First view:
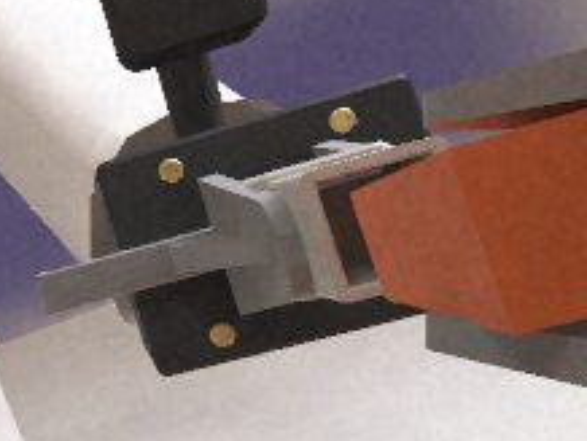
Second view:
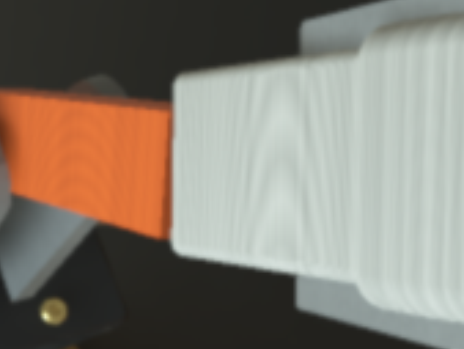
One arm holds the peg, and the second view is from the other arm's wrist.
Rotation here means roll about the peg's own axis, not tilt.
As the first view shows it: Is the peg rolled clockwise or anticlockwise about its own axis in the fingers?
Anticlockwise
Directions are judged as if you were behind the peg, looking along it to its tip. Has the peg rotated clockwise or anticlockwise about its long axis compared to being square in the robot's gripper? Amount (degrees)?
Anticlockwise, 16 degrees
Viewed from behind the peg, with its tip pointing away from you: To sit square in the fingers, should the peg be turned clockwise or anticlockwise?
Clockwise
